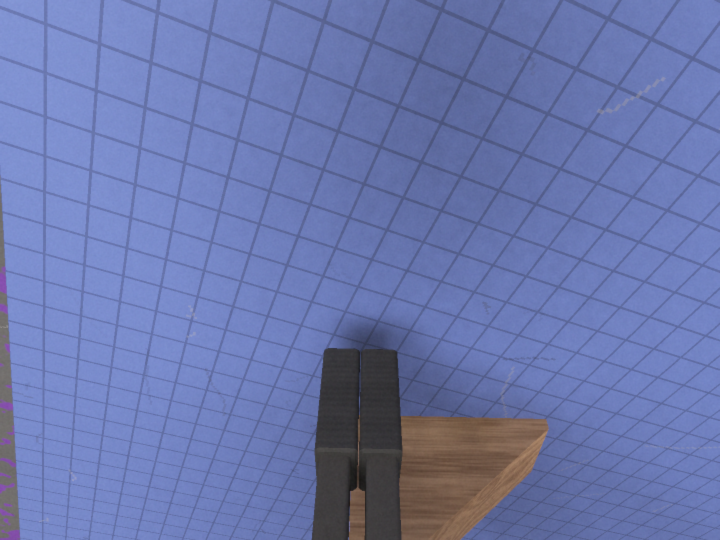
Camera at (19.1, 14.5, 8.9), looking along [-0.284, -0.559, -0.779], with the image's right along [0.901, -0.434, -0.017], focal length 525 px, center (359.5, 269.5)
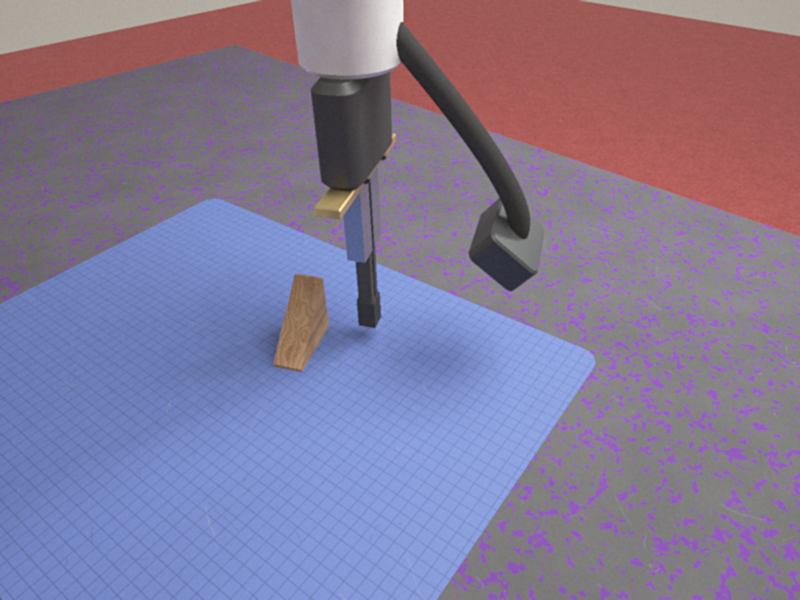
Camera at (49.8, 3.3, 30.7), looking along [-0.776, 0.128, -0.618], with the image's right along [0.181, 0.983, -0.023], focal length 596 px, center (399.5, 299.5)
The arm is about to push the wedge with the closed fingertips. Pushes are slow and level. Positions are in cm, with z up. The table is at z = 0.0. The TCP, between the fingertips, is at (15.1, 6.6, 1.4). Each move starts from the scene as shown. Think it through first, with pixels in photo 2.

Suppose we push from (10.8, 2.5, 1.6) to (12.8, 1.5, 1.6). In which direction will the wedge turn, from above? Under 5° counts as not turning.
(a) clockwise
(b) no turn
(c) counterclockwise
Center of mass: (304, 322)
Path: (312, 292) to (301, 308)
Looking along the push, its line passes 0.9 cm right of the center of mass.
Pushing on the right turns it counterclockwise.
Answer: c

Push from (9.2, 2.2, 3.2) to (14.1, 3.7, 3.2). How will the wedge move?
Center of mass: (304, 322)
Path: (304, 264) to (328, 299)
Looking along the push, its line passes 2.1 cm left of the center of mass.
Pushing on the left turns it clockwise.
Answer: It slides, and turns clockwise by about 25° (seen from above).
